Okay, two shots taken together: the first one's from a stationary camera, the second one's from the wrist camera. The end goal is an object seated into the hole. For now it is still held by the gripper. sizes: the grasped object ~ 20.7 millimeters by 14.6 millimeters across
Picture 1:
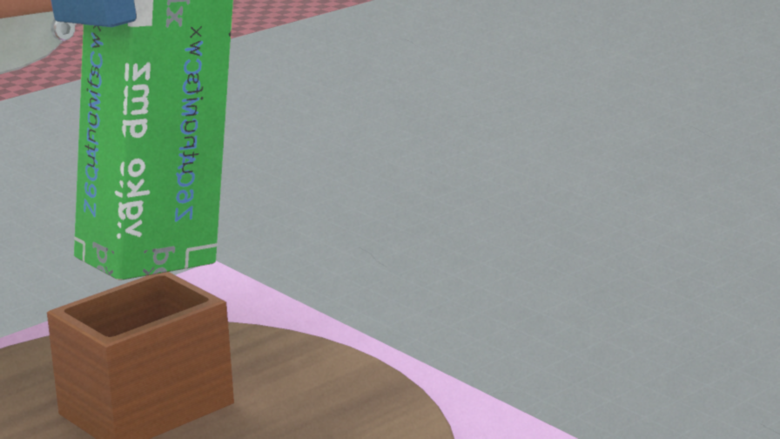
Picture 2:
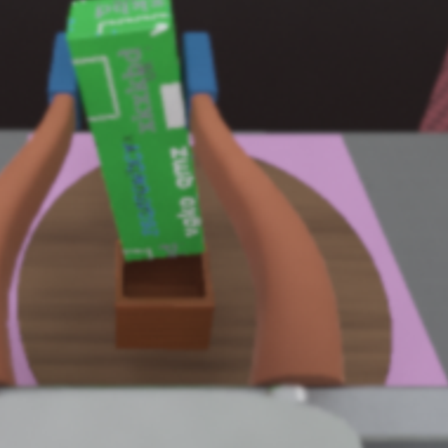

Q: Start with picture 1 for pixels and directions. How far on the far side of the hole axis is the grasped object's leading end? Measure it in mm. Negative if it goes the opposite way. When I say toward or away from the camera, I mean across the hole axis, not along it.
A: -3.6
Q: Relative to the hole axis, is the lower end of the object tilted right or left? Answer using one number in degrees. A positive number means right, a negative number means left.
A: -8
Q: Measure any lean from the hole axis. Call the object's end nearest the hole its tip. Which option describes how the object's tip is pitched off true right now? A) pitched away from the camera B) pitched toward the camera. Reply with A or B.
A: B
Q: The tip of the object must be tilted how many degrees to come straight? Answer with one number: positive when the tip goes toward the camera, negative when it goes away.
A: -5°
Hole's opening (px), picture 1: (136, 305)
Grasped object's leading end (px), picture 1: (145, 260)
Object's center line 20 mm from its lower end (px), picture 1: (151, 150)
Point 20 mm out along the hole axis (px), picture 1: (126, 201)
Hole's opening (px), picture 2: (163, 270)
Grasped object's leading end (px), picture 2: (163, 233)
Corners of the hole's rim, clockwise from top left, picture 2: (123, 245), (200, 246), (206, 298), (122, 297)
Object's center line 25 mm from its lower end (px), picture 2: (150, 167)
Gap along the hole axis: 10.1 mm
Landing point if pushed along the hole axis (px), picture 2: (162, 257)
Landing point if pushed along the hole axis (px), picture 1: (150, 312)
